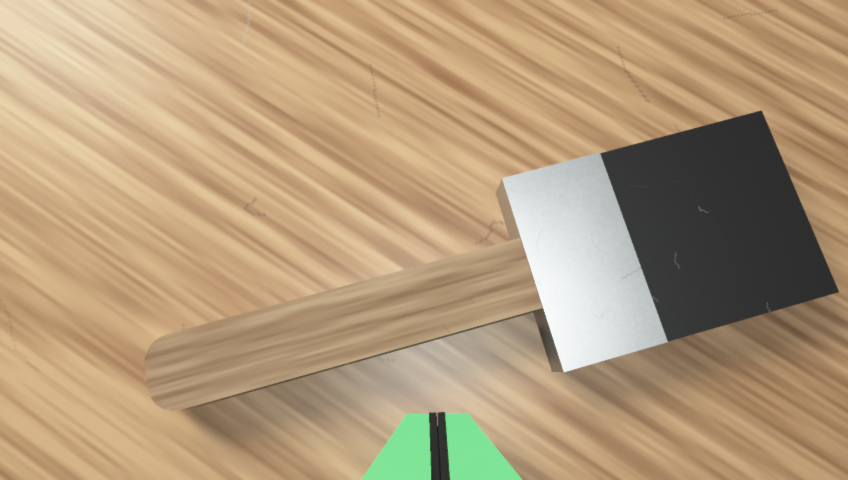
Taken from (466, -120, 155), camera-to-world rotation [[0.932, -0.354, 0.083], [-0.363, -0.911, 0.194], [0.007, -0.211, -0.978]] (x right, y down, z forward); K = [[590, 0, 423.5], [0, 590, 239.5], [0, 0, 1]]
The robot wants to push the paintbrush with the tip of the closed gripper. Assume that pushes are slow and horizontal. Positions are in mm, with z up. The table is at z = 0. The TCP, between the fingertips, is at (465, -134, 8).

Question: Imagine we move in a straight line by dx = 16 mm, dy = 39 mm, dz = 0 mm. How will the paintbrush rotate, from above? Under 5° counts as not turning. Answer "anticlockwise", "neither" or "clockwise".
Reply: clockwise
